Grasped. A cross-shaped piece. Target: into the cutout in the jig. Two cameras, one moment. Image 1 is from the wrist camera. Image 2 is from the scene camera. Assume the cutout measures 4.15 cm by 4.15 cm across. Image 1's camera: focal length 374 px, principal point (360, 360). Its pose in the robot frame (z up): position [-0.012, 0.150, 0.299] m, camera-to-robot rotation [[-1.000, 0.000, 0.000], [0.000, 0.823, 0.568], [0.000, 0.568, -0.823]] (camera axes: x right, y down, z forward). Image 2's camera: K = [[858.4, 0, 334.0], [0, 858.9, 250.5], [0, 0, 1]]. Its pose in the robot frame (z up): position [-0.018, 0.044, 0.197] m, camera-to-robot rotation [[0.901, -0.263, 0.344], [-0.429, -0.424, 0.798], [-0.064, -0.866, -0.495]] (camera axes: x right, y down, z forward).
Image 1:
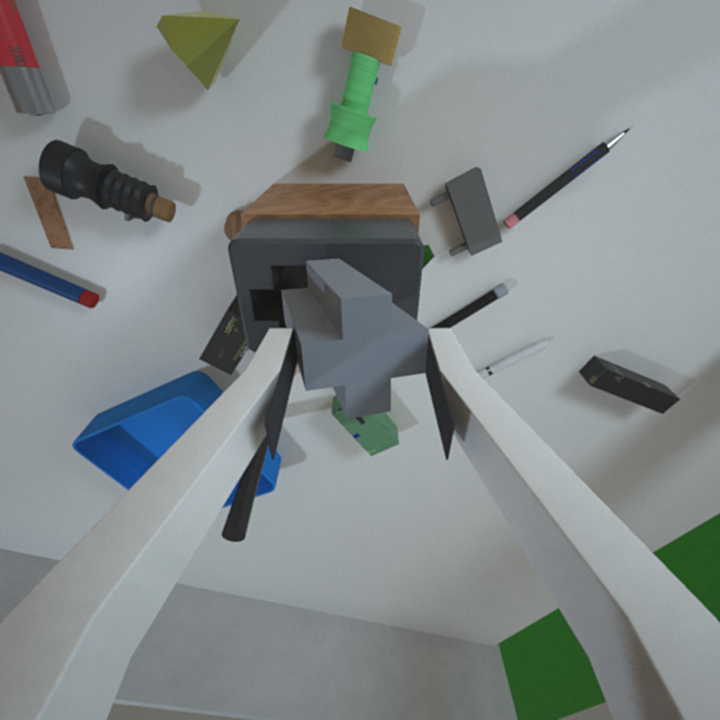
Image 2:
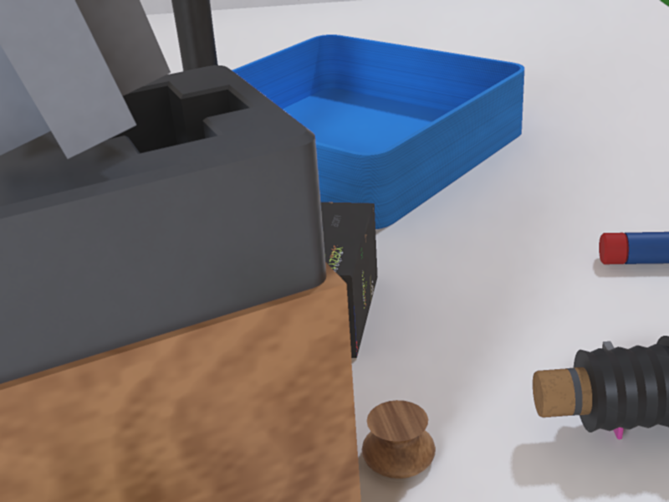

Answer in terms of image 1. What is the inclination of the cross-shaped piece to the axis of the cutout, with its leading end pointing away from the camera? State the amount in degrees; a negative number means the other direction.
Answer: 15

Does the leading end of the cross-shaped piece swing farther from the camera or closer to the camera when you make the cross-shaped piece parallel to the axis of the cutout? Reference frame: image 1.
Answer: closer

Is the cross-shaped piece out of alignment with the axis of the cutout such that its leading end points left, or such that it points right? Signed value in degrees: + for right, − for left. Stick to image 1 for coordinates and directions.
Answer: -11

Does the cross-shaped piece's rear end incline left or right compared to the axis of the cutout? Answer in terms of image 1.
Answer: right

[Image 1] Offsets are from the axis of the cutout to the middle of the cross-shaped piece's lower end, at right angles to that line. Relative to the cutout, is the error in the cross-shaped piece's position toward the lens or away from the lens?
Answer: Toward the lens

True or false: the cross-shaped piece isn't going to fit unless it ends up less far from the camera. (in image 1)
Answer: False

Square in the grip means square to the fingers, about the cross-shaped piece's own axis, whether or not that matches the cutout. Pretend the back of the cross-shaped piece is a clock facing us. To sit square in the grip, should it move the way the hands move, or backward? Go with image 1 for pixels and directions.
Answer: It should move the way the hands move, 2°.

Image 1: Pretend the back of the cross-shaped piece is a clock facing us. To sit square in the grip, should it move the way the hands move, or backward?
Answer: It should move the way the hands move, 2°.

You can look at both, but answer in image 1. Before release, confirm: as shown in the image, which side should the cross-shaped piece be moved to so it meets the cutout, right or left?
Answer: Left

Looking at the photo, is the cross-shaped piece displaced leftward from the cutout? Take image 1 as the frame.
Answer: No

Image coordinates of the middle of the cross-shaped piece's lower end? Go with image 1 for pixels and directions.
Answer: (325, 302)

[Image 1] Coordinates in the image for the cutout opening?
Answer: (293, 306)

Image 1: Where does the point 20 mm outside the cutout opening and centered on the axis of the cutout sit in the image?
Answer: (286, 326)

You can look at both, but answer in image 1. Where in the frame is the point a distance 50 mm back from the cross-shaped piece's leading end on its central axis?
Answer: (351, 337)

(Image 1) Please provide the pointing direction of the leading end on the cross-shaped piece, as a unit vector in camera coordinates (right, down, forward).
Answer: [-0.27, -0.38, 0.89]

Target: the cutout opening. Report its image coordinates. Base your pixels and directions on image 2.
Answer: (155, 113)

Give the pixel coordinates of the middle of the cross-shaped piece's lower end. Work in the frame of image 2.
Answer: (77, 97)

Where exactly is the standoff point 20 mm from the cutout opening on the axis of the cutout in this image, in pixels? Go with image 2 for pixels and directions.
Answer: (140, 28)

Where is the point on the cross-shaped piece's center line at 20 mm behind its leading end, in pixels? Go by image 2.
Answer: (33, 16)

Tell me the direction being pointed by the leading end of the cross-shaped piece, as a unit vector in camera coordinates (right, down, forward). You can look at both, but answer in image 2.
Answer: [0.22, 0.67, 0.71]

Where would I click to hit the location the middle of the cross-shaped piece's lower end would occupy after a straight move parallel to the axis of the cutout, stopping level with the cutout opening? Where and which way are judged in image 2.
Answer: (86, 139)

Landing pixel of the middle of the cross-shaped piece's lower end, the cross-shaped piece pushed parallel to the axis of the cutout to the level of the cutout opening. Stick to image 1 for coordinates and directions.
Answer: (326, 293)
